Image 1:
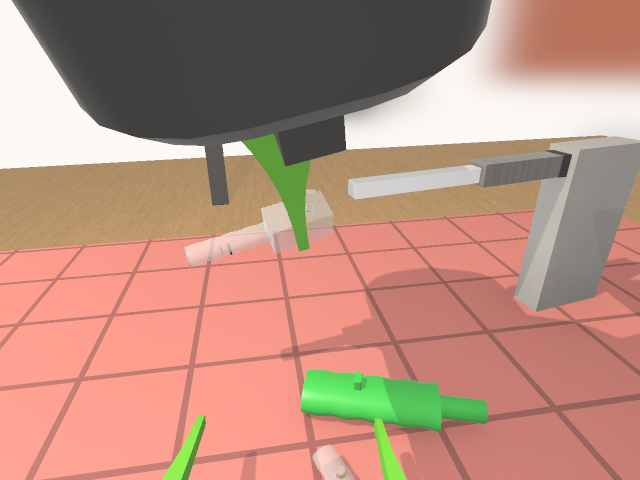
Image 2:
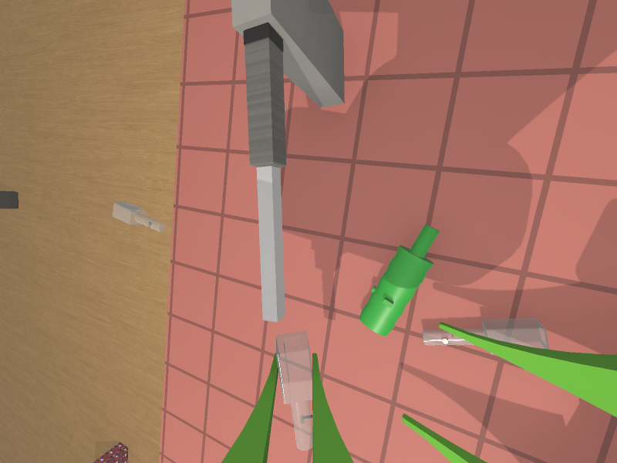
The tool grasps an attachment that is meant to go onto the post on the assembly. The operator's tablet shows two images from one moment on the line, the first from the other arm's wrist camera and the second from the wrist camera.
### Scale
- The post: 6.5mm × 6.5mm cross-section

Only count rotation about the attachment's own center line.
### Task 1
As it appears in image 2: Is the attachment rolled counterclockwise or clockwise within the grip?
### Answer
Counterclockwise
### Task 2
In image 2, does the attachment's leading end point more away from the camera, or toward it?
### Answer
Toward
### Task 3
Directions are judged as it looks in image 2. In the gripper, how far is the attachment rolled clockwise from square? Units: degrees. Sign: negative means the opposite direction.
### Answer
-6
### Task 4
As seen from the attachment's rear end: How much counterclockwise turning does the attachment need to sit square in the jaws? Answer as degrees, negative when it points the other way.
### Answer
6
